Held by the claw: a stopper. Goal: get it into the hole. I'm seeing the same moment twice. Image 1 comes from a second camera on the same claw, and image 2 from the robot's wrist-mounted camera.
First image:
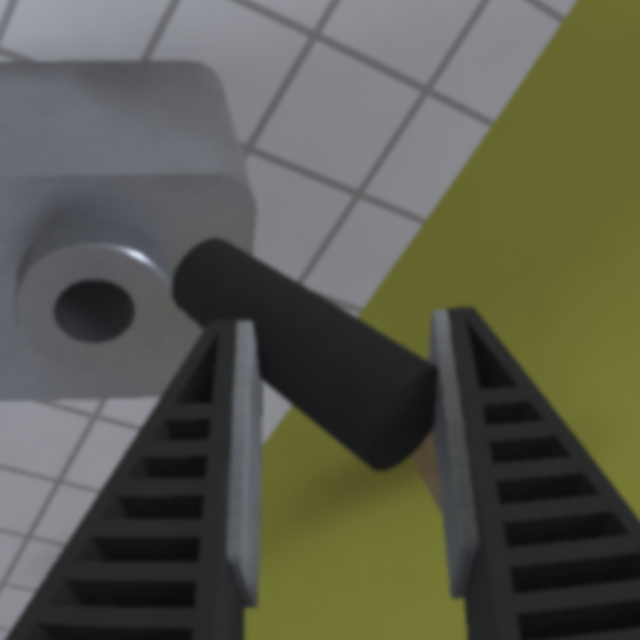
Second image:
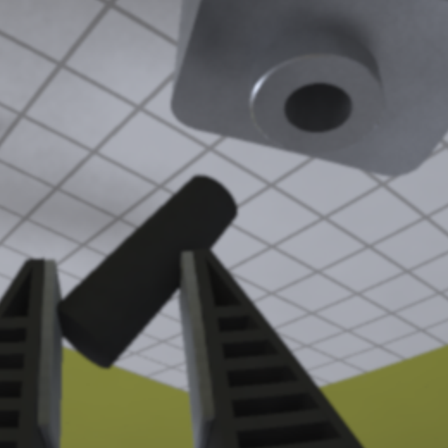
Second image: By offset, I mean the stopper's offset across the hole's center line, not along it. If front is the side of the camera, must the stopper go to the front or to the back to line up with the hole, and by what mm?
To the front, 11 mm.
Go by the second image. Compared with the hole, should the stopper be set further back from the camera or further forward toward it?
Further forward
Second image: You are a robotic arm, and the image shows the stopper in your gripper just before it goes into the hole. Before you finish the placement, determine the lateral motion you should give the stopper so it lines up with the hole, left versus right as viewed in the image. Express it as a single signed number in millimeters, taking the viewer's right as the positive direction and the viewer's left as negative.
+21 mm
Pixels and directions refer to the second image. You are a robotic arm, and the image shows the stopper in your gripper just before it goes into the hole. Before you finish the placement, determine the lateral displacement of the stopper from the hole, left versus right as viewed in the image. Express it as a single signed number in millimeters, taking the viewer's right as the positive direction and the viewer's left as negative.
-21 mm
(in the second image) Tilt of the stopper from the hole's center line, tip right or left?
Right
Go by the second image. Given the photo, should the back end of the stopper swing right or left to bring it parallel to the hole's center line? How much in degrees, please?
Right, 31°
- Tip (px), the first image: x=204, y=275
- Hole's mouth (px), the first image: x=94, y=312
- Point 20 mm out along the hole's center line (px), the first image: x=95, y=397
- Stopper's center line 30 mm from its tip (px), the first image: x=356, y=384
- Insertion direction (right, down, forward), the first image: [-0.17, -0.57, 0.81]
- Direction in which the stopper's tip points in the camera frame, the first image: [-0.66, -0.42, 0.63]
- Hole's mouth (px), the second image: x=318, y=108
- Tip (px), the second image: x=212, y=198
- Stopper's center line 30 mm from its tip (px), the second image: x=113, y=305
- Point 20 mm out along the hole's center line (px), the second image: x=325, y=191
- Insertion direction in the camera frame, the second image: [0.19, -0.81, 0.56]
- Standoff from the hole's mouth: 14 mm
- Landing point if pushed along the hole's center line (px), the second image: x=216, y=145
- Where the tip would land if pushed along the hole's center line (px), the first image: x=195, y=222
